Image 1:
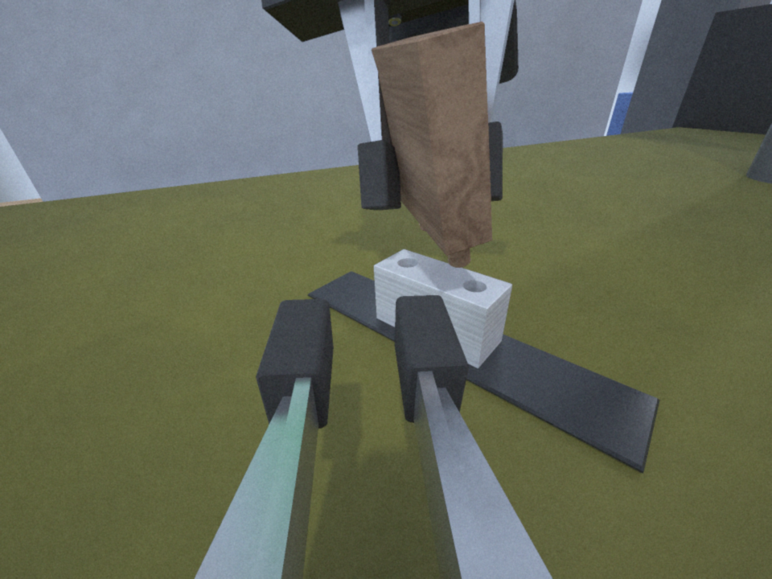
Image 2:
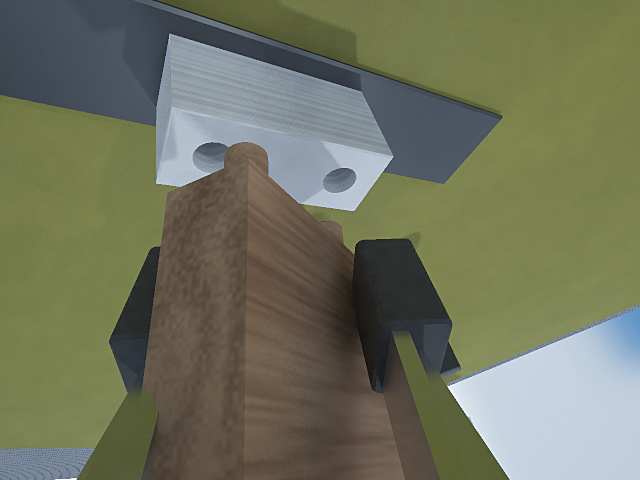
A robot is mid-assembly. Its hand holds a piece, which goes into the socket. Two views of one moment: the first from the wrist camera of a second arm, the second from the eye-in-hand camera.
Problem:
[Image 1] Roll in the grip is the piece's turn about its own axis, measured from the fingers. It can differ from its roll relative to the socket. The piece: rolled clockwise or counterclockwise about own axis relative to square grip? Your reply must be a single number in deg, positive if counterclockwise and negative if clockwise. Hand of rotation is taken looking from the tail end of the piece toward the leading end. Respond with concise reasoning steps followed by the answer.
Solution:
Across its leading end, its midline runs from (434, 246) to (451, 240)
Square in the fingers, that would run from (433, 243) to (452, 243)
So it's rolled about 31° counterclockwise
=> 31

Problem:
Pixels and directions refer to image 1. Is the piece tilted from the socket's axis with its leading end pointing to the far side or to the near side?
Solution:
far side

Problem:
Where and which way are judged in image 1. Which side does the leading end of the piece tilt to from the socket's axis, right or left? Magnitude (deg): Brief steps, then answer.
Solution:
Leading end at (442, 243)
50 mm back along its center line: (421, 86)
If it were straight, that would be at (452, 81)
The difference has a component of 30.5 px left
At about 3.6 px/mm, that's 30.5 / 3.6 = 8.5 mm
Its tail end leans asin(8.5 / 50) = 10° that way, so its leading end points right
=> 10 degrees right

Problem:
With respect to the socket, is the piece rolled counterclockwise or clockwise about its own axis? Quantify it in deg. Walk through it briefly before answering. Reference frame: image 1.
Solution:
Across its leading end, its midline runs from (434, 246) to (451, 240)
Matched to the socket, that would run from (437, 248) to (448, 238)
So it's rolled about 36° clockwise
=> 36 degrees clockwise

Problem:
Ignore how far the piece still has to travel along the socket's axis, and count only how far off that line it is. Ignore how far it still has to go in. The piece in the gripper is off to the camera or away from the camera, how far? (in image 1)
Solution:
Away from the camera, 3.2 mm.
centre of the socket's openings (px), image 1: (438, 273)
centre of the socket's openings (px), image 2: (281, 170)
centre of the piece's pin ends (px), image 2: (292, 196)
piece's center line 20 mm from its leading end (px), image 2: (296, 291)
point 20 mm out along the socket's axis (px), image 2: (299, 243)
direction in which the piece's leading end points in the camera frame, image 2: [-0.07, -0.88, 0.48]
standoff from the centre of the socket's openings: 10.9 mm
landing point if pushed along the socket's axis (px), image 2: (282, 158)
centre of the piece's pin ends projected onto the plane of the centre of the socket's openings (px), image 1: (441, 269)

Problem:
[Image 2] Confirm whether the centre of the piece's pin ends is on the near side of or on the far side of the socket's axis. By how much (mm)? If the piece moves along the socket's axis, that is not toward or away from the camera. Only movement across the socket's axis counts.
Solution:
3.2 mm to the near side
